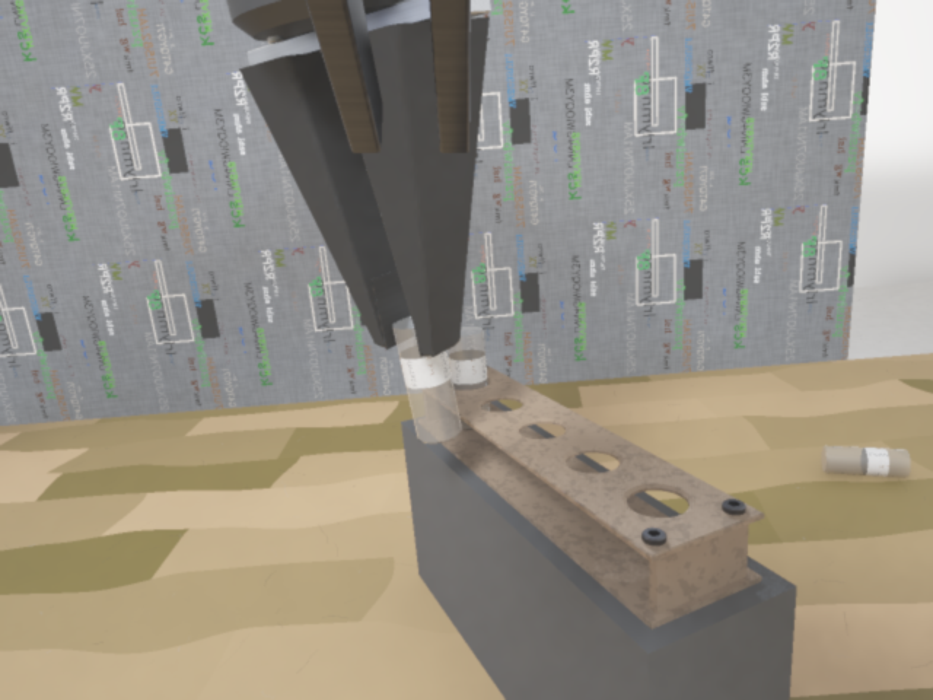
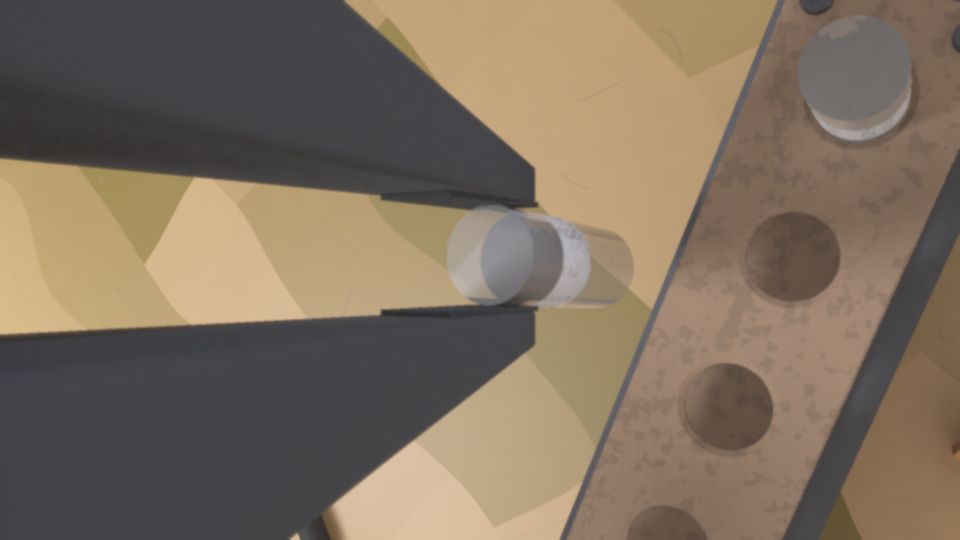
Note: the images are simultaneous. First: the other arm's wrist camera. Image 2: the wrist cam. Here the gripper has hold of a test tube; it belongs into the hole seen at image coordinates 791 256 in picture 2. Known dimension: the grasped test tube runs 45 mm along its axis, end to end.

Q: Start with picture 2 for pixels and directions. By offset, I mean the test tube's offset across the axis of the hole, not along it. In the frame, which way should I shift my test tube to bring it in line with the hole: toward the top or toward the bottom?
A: top

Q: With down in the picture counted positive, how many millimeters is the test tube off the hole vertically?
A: 2.1 mm

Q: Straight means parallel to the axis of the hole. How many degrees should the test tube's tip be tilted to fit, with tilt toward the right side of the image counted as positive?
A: -5°

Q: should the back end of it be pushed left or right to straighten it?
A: right

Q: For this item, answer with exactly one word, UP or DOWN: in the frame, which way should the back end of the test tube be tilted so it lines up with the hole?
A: DOWN

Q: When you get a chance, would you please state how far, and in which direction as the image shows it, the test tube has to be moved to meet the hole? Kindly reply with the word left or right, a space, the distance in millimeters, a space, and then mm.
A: right 38.5 mm

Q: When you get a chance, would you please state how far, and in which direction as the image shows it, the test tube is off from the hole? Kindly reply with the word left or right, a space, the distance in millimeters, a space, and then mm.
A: left 38.5 mm

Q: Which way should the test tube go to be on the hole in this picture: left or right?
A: right
